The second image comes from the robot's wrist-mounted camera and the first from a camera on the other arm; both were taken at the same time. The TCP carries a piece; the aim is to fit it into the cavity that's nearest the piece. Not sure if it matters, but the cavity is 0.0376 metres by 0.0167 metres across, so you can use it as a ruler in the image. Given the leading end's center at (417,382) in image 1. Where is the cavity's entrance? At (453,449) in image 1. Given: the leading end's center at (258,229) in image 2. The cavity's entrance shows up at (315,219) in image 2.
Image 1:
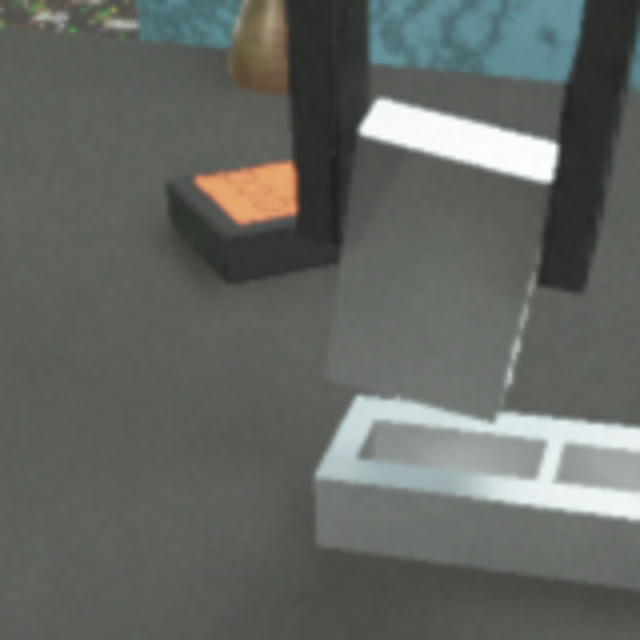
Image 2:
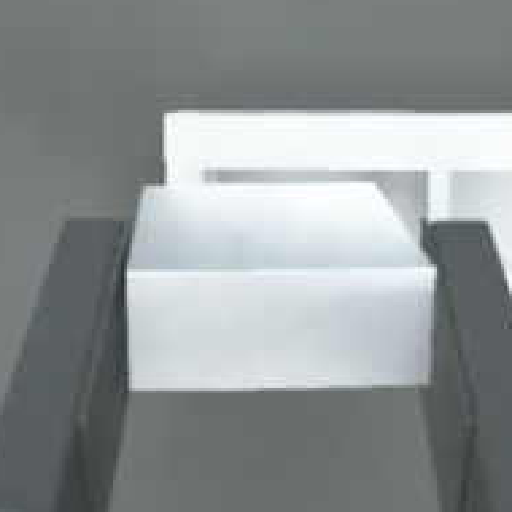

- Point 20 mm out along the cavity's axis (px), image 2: (304,235)
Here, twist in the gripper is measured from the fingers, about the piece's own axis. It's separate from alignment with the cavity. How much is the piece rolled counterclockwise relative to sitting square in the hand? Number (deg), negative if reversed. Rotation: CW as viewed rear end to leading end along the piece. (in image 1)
0.0
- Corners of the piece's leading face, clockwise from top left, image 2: (144,185), (372,183), (370,272), (145,275)
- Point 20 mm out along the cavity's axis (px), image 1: (455,361)
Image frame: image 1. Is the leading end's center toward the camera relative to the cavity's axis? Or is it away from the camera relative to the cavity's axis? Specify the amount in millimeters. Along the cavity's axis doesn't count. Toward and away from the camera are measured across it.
1.5 mm away
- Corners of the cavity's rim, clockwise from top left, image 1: (374,418), (549,439), (537,481), (354,458)
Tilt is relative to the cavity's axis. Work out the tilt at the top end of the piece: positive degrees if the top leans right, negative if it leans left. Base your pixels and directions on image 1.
+8.5°
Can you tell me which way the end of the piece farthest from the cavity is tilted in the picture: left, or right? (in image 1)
Right
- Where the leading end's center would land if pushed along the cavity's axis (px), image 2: (269,218)
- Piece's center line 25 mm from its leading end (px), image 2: (268,270)
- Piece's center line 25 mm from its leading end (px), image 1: (438,275)
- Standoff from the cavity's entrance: 14.4 mm
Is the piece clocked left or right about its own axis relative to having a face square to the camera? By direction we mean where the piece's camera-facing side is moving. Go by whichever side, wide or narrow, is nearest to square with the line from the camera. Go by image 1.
Left
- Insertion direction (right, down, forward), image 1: [0.00, 0.80, 0.60]
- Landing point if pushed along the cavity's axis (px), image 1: (417,444)
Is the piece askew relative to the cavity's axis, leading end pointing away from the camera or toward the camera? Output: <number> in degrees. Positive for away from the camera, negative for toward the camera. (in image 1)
7.4
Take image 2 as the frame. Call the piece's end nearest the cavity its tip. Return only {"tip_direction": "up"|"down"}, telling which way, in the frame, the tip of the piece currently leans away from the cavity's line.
{"tip_direction": "up"}
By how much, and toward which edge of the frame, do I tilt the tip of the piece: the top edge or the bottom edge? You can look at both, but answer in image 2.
5.5° toward the bottom edge
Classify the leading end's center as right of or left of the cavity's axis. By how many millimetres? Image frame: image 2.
7.6 mm left
